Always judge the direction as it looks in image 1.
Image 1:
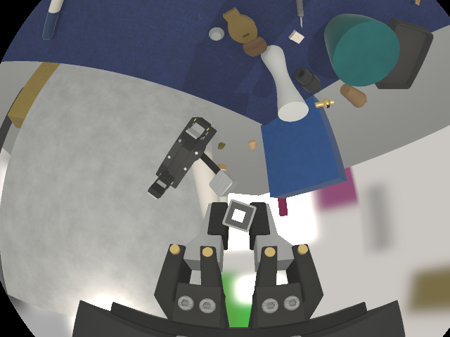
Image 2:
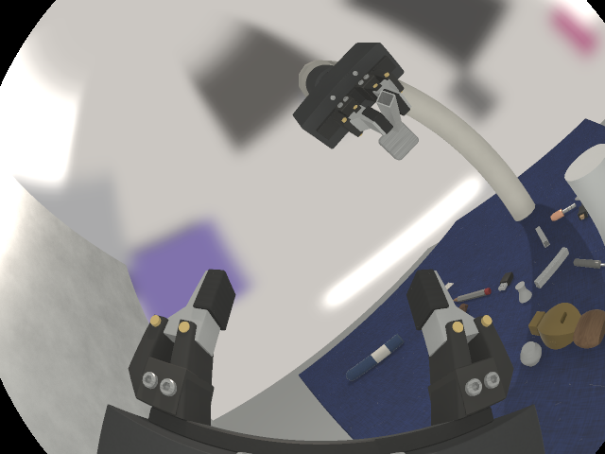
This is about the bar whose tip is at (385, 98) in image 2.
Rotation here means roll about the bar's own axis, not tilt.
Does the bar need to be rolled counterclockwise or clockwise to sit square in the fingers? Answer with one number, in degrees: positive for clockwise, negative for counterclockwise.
-19
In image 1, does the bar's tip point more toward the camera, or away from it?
away
